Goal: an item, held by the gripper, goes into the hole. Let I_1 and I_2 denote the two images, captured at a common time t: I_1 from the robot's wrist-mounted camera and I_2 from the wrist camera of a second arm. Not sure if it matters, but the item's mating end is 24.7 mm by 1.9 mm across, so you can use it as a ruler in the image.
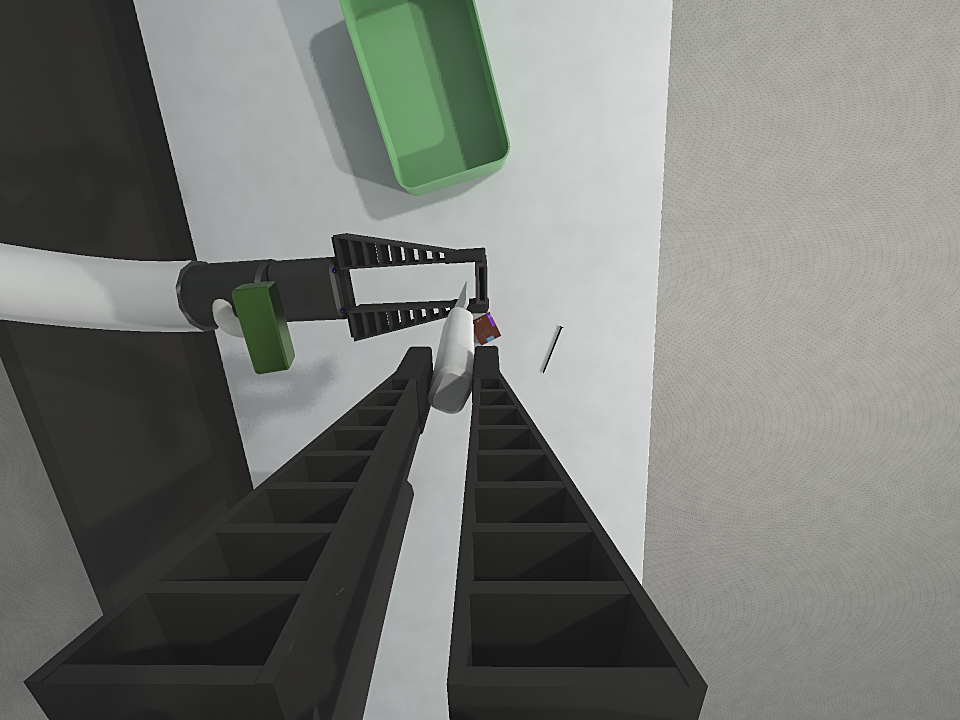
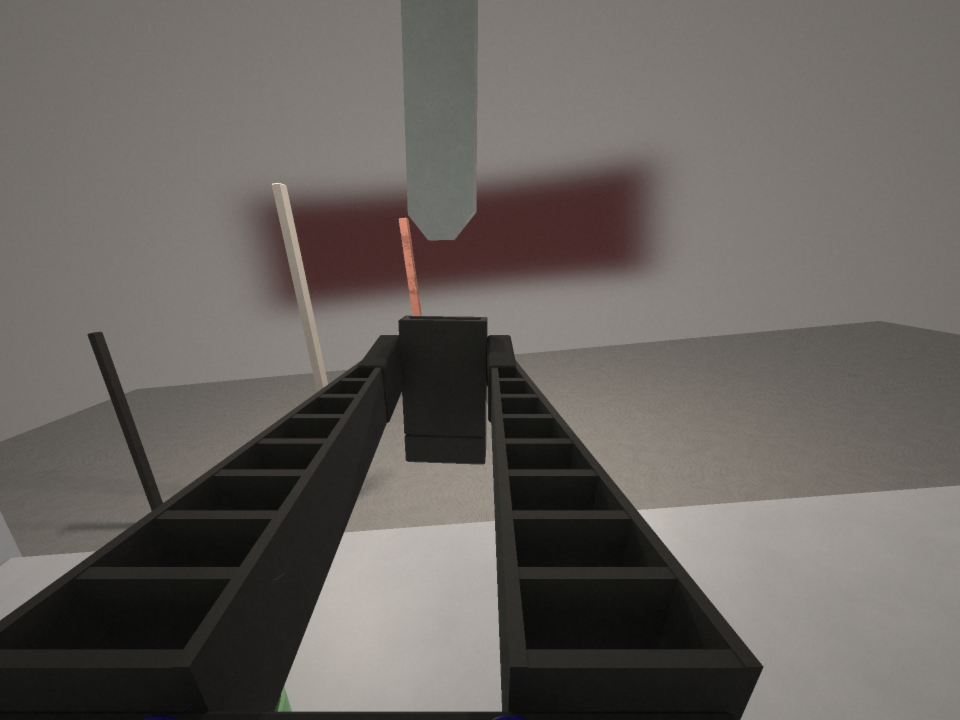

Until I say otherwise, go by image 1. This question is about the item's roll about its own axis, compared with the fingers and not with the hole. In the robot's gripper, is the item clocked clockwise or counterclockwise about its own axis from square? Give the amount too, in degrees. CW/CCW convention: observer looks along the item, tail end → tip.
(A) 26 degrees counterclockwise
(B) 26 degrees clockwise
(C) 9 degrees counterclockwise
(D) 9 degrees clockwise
B
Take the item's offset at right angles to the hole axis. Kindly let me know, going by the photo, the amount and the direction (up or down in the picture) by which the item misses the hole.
Down, 2.1 mm
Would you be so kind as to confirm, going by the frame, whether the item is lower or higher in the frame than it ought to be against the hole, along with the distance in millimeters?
Lower, 2.1 mm
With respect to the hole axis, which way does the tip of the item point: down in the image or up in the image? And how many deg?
0 degrees
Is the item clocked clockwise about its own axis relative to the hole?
yes
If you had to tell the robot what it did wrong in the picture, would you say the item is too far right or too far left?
I'd say it's too far left.
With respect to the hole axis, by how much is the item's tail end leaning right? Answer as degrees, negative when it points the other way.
1
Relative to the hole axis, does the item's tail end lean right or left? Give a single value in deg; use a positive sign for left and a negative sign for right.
-1
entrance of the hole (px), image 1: (481, 284)
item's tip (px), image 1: (460, 294)
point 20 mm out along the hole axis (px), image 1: (481, 289)
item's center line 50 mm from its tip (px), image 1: (459, 311)
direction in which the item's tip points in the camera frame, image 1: [-0.03, -0.37, 0.93]
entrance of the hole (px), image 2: (444, 318)
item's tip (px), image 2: (441, 240)
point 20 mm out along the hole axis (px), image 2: (442, 263)
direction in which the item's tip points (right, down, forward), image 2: [-0.01, 0.97, 0.26]
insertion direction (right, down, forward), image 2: [-0.01, 0.96, 0.28]
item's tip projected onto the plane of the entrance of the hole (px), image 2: (442, 326)
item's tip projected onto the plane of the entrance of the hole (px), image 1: (462, 287)
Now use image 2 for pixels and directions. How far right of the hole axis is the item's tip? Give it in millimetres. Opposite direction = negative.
-0.4
